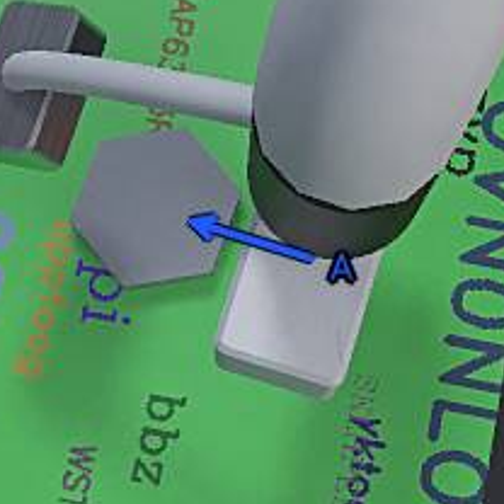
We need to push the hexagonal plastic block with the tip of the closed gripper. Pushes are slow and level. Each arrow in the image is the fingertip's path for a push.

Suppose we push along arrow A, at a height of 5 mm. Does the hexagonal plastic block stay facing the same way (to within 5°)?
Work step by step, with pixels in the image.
The push goes from (310, 258) to (192, 221).
In the image, it goes mostly left.
The center of mass is at (155, 208).
The push's line passes through the center of mass.
Pushing left, through the center of mass, slides it with almost no turn.
Answer: Yes
